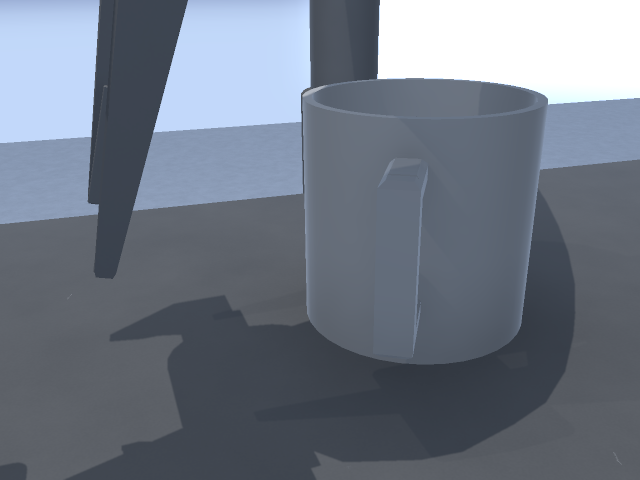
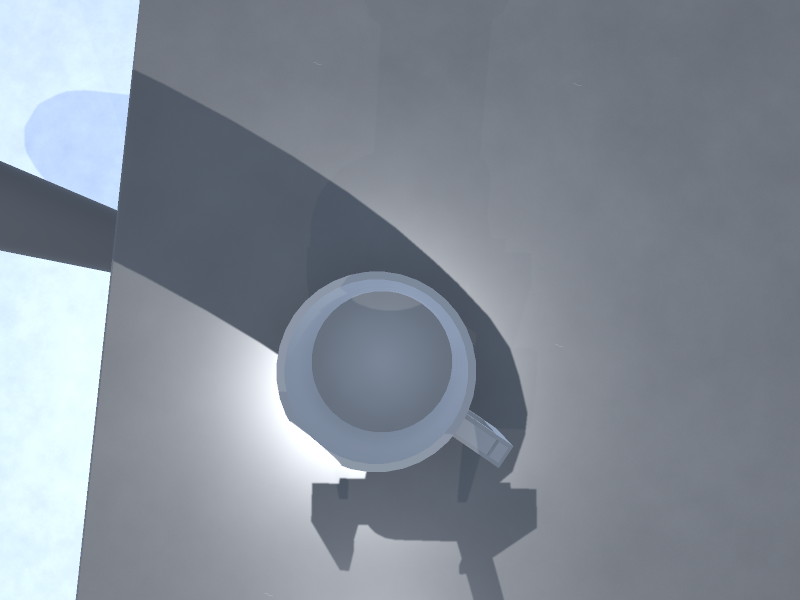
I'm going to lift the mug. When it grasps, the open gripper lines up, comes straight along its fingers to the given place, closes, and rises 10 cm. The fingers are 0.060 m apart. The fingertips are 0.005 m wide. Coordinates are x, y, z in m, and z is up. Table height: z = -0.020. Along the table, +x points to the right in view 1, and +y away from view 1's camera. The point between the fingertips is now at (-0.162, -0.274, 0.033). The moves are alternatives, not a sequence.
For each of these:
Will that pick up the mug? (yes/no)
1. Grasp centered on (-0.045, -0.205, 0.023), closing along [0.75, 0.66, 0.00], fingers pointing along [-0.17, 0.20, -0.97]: yes
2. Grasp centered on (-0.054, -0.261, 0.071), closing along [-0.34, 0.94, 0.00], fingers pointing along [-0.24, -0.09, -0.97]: no
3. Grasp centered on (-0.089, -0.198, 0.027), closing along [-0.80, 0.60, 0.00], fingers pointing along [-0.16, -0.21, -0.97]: yes
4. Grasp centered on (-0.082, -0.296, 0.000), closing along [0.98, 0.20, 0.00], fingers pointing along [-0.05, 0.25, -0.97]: no
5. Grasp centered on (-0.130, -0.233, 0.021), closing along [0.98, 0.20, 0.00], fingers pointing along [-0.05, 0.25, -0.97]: no
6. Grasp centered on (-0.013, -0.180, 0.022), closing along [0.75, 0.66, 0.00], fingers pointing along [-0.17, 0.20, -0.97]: yes
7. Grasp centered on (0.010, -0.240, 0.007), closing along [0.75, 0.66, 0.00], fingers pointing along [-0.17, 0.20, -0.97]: no
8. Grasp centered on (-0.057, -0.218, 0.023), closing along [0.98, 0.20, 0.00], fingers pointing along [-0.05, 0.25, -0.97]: no
